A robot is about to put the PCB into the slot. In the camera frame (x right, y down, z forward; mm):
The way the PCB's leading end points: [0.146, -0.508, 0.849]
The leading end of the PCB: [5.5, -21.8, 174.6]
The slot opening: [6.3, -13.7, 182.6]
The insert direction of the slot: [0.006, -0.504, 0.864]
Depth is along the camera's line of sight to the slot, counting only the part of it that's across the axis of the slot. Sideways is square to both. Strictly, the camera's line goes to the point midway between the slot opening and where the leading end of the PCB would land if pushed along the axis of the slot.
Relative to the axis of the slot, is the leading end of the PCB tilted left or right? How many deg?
8° right

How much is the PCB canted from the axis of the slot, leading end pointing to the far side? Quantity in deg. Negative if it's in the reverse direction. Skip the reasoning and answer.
0

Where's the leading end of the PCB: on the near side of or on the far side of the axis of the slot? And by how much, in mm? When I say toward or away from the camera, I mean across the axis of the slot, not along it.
11.1 mm to the near side
